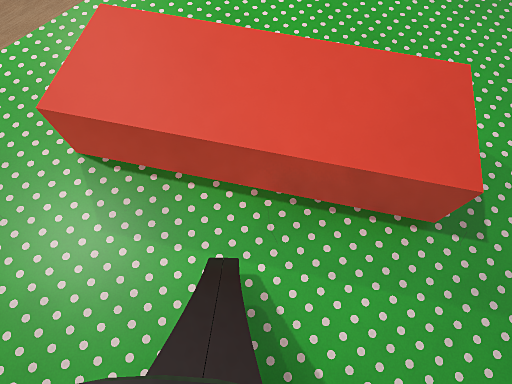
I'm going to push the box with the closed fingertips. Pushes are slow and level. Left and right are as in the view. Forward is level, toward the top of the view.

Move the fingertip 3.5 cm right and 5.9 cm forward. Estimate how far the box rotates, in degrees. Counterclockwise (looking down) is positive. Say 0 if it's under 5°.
15

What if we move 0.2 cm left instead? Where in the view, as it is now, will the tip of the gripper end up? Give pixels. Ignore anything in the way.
[219, 261]
